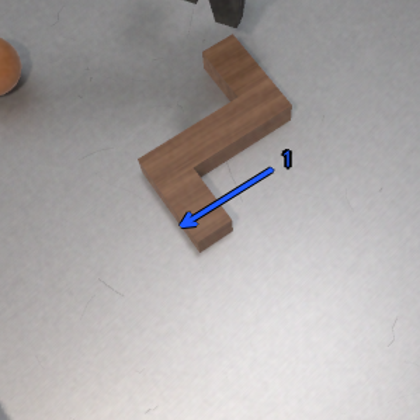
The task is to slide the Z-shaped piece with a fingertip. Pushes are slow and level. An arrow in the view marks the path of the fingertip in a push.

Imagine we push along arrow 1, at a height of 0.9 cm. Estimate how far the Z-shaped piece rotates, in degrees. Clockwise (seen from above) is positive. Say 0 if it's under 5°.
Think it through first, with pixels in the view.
The push goes from (271, 170) to (182, 225).
In the view, it goes mostly left.
The center of mass is at (217, 138).
The push's line passes below the center of mass.
Pushing left, below the center of mass, turns it clockwise.
Answer: 17
